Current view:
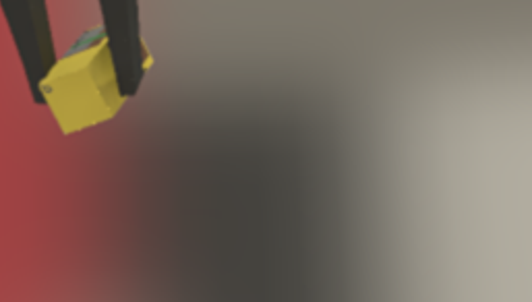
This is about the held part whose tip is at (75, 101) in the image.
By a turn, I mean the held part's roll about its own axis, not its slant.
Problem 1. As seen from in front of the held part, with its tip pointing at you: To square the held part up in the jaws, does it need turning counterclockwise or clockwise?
clockwise
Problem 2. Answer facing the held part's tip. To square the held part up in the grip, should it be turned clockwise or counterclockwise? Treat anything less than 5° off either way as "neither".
clockwise
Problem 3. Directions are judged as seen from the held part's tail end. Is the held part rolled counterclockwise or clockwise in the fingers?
clockwise
